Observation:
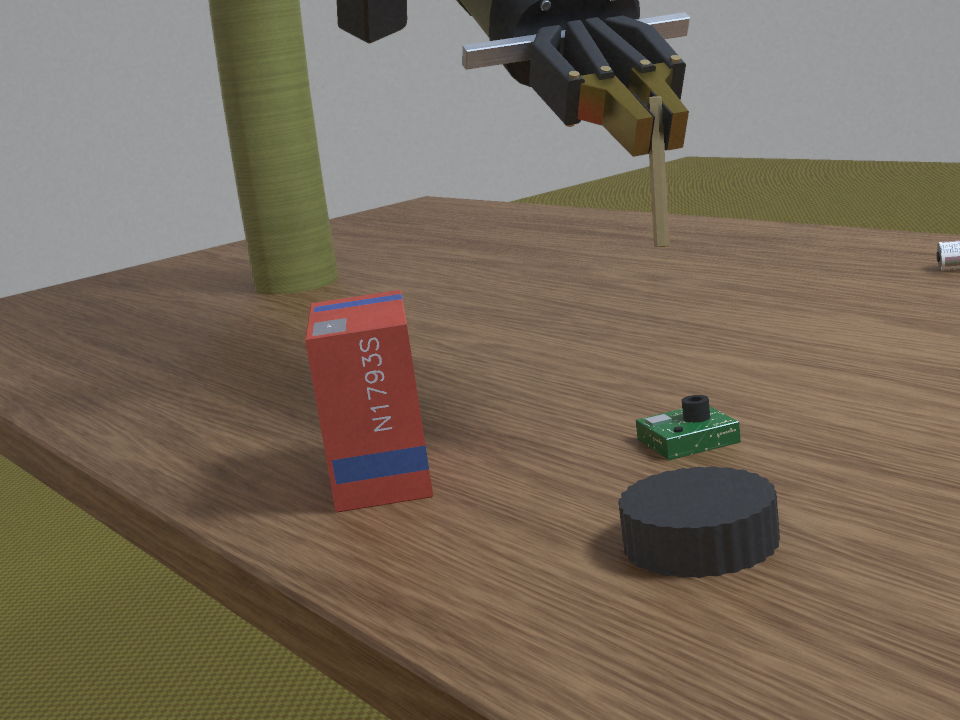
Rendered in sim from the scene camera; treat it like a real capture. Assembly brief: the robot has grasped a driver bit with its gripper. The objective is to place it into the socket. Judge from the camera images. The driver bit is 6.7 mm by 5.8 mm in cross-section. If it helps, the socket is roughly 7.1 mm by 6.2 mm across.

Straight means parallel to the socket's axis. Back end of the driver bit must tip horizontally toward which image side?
Left

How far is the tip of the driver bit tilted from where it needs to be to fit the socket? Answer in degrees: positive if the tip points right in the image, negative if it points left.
-2°

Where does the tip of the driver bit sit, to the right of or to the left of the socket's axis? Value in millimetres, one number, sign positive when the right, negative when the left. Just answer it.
-8.1

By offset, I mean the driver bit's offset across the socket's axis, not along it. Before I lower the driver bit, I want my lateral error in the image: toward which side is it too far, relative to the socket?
The left.

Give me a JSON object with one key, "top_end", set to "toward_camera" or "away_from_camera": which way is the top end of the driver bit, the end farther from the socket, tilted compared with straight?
{"top_end": "away_from_camera"}

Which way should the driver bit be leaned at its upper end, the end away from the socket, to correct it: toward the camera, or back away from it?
Toward the camera

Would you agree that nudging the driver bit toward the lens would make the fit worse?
Yes

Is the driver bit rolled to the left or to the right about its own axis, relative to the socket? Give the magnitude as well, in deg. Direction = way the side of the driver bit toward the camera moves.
Unclear from this view: somewhere between 19° left and 11° right. I'd look again from closer, or from another side.

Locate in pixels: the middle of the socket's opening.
(695, 399)

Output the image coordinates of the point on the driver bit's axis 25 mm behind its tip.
(658, 188)

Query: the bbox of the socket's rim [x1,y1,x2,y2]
[687, 396, 702, 401]

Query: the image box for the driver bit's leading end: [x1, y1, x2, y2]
[655, 246, 668, 247]

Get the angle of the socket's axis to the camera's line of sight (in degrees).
71°

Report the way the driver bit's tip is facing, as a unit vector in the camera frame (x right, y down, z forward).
[0.07, 0.99, 0.13]

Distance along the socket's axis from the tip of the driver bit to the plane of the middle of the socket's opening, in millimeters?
72.2 mm

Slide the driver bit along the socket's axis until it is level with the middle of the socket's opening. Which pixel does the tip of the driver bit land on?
(677, 404)
